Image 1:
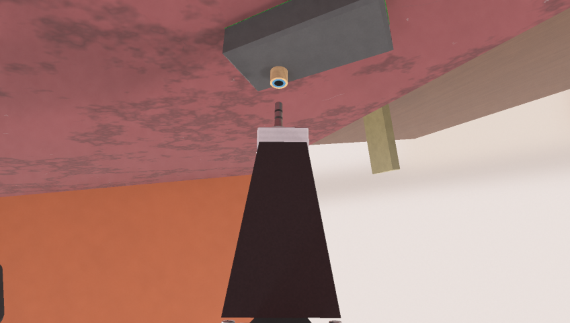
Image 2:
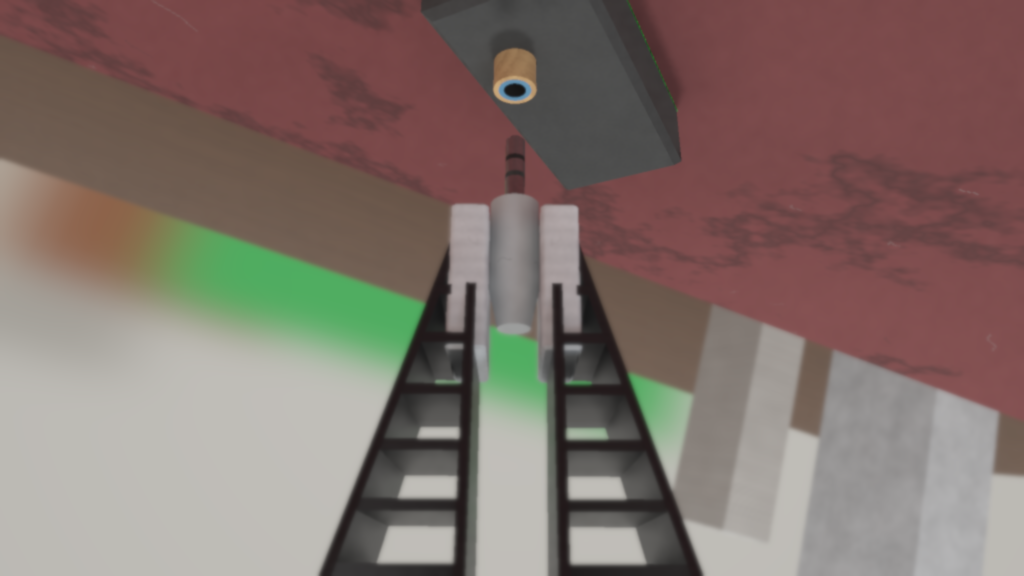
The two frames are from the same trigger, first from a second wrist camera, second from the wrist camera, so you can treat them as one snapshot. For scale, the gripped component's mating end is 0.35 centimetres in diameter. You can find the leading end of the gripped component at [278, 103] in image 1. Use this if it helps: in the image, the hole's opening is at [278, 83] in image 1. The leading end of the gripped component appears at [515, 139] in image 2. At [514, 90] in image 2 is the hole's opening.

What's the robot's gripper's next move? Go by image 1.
It's lined up and straight, so push it straight in.
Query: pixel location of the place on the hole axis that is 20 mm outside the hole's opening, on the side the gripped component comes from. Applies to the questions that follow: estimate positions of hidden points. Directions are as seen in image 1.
[278, 120]
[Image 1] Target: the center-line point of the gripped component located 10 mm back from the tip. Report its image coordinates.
[278, 122]
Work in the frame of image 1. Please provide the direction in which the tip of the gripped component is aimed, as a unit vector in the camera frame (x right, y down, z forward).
[0.00, -0.92, 0.39]
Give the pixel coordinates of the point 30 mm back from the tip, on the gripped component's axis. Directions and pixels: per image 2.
[514, 289]
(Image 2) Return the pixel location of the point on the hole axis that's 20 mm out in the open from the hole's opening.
[514, 181]
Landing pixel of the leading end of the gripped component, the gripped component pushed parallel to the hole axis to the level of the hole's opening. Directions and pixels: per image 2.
[515, 90]
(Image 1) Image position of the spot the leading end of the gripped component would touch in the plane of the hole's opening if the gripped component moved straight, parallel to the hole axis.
[279, 83]
